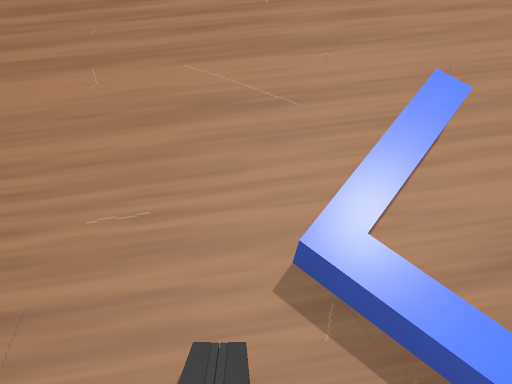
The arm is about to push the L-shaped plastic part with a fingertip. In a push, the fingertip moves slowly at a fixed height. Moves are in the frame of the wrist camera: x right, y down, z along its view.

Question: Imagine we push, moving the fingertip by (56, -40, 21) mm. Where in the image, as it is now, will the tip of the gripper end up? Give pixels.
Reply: (373, 239)

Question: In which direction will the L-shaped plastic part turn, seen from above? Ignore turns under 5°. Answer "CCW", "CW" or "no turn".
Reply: no turn

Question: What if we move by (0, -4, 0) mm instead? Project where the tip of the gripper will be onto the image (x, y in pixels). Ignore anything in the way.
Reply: (219, 355)

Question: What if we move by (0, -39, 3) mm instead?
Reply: (220, 248)

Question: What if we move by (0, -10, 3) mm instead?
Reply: (220, 335)
